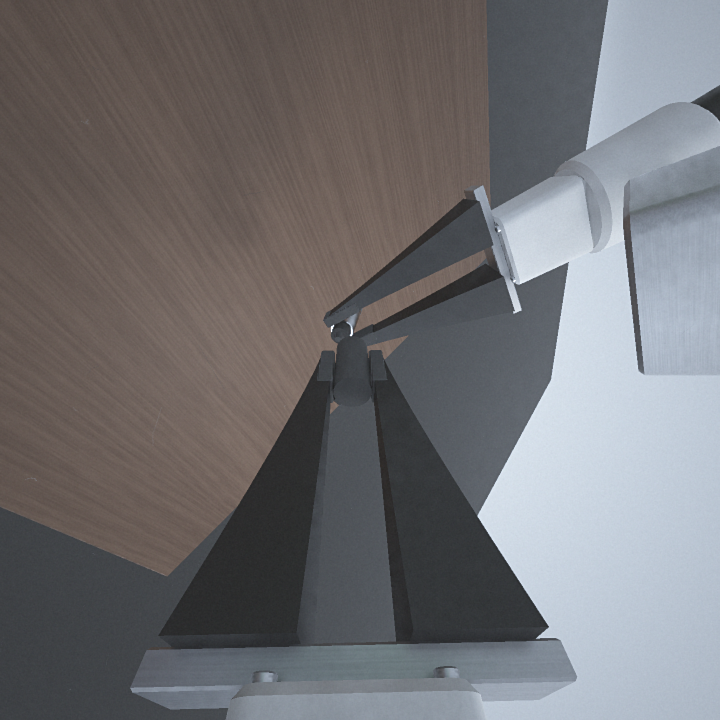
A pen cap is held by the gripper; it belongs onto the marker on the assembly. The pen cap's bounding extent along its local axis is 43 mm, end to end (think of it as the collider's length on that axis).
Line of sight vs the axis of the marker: 32°
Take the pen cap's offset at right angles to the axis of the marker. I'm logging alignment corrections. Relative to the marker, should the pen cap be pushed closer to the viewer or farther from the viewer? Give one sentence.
It should be pushed farther from the viewer.
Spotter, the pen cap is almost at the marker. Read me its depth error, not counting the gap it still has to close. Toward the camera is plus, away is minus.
+14.9 mm
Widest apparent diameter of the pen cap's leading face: 30 px
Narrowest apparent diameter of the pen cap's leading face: 26 px
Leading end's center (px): [351, 349]
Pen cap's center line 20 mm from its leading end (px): [352, 366]
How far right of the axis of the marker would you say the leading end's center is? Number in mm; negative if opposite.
11.6
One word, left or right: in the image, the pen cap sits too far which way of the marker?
right
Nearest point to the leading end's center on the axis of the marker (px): [328, 360]
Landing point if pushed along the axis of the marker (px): [358, 329]
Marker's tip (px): [337, 339]
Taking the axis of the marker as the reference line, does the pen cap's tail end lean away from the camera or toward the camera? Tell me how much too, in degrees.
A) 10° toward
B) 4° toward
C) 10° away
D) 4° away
B
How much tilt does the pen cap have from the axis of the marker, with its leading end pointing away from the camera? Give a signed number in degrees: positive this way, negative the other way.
4
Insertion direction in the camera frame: [0.17, -0.54, 0.83]
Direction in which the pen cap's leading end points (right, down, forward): [-0.02, -0.54, 0.84]
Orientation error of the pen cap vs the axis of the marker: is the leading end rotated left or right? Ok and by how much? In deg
10° left
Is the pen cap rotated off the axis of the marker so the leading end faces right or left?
Left
